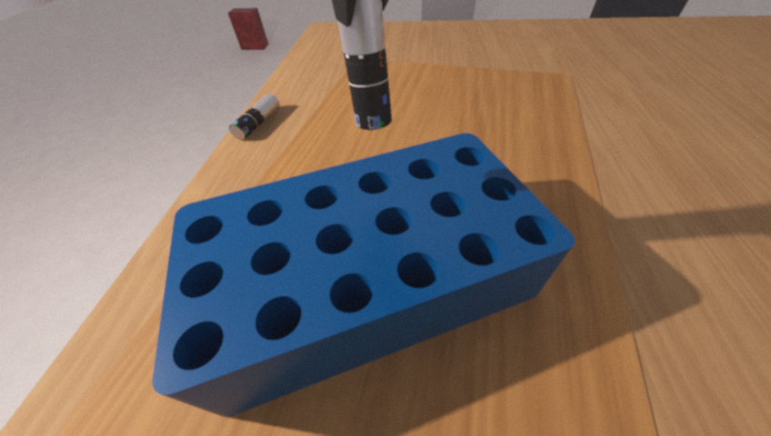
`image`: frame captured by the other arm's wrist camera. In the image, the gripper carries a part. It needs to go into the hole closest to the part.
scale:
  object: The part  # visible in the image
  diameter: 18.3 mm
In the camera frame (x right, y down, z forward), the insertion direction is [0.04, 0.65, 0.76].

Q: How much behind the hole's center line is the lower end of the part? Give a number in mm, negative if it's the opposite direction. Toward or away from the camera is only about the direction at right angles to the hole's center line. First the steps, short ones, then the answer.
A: Tip at (374, 122), hole at (374, 182)
Gap along the axis ≈ 42.3 mm
Pushed straight in, it lands at (379, 184)
Its miss has a component of 2.1 px toward the viewer
Scale that way ≈ 1.12 px/mm
Offset = 2.1 / 1.12 = 1.9 mm
=> -1.9

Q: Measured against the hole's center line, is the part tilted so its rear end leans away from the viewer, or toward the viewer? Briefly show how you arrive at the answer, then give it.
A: Tip at (374, 122)
30 mm back along its center line: (365, 57)
If it were straight, that would be at (369, 59)
The difference has a component of 3.3 px away from the viewer
At about 0.95 px/mm, that's 3.3 / 0.95 = 3.5 mm
Its rear end leans asin(3.5 / 30) = 7° that way, so its tip points toward the viewer
=> away

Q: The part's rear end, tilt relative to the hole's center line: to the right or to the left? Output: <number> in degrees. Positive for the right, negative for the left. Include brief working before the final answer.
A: Tip at (374, 122)
30 mm back along its center line: (365, 57)
If it were straight, that would be at (369, 59)
The difference has a component of 3.3 px to the left
At about 2.32 px/mm, that's 3.3 / 2.32 = 1.4 mm
Its rear end leans asin(1.4 / 30) = 3° that way, so its tip points to the right
=> -3

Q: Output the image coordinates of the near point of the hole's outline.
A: (375, 193)

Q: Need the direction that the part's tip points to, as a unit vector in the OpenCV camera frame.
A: [0.10, 0.73, 0.67]
